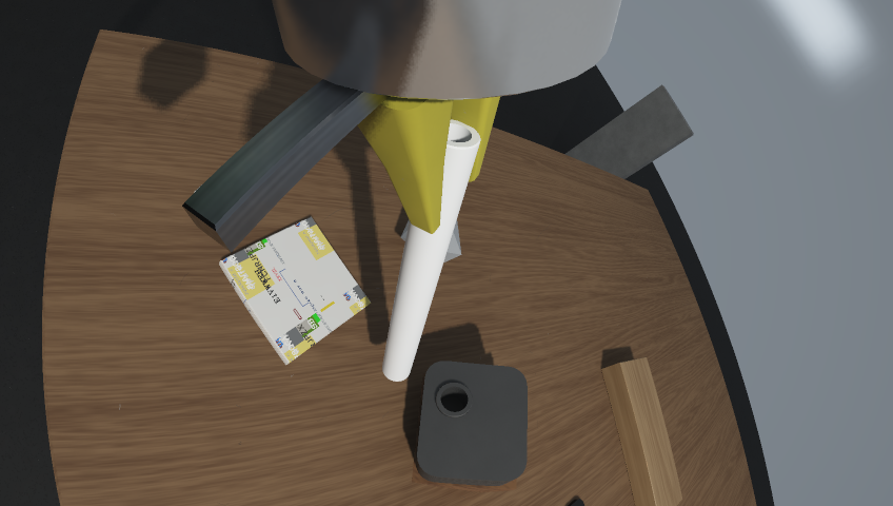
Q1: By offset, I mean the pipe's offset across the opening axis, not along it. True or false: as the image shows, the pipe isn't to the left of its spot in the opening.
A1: False
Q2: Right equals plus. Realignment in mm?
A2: 32 mm
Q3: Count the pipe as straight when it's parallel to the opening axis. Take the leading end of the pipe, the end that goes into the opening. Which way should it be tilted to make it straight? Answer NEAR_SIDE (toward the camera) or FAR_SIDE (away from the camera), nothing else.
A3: FAR_SIDE
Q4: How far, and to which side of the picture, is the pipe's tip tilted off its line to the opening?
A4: 6° to the left
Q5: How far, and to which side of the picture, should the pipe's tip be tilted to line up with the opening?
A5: 6° to the right
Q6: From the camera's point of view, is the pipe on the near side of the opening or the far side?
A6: The far side.
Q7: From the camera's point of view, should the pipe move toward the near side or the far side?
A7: Toward the near side.
